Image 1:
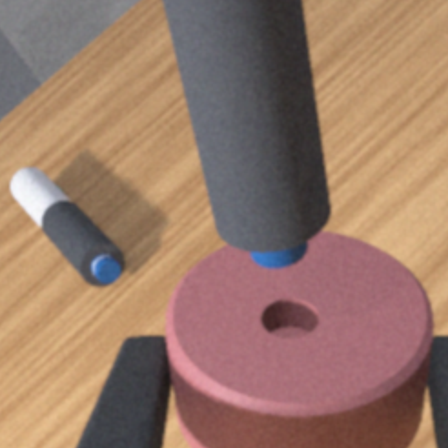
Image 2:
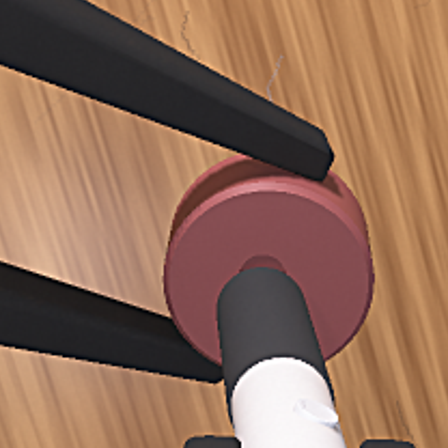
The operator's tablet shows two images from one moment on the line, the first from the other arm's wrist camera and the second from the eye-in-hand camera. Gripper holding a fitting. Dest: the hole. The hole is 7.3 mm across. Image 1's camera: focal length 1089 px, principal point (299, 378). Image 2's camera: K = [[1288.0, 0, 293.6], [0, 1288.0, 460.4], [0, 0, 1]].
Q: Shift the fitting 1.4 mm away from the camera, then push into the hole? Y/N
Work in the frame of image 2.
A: No. Tilt the fitting's rear end 5° left and 6° away from the camera, pivoting on its tip. Then make that move, and slide it straight in.

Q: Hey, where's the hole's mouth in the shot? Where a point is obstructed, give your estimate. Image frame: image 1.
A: (290, 318)

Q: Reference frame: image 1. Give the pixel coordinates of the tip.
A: (279, 250)

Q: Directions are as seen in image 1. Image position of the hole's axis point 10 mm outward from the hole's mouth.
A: (289, 256)

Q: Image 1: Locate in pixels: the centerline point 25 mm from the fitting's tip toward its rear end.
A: (243, 53)

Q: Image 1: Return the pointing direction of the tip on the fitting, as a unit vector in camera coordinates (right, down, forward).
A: [0.13, 0.70, 0.70]

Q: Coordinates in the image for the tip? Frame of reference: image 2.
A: (258, 299)

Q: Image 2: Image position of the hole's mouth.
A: (262, 276)

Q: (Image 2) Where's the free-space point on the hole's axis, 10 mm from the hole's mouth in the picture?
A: (261, 303)

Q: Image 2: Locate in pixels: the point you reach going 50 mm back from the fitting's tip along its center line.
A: (288, 439)

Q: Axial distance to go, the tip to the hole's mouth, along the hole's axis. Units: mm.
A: 11.6 mm

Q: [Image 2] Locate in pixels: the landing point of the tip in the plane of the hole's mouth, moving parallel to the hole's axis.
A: (259, 267)

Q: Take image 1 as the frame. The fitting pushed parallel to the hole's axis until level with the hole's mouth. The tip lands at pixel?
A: (281, 323)

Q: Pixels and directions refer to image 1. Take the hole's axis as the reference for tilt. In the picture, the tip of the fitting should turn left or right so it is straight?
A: left

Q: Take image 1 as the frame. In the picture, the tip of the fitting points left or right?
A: right
